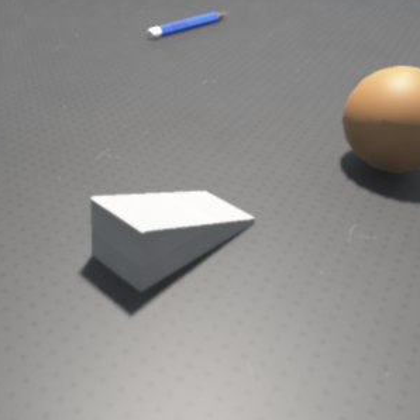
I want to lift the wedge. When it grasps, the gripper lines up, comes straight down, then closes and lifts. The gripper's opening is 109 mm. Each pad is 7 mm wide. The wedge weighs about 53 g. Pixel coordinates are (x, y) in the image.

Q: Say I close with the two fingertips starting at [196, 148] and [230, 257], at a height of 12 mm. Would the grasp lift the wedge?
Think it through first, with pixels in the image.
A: Way in: clear.
The fingers overlap it by 4 mm from their tips.
They only catch its edge, so the first finger pushes it aside.
Answer: No
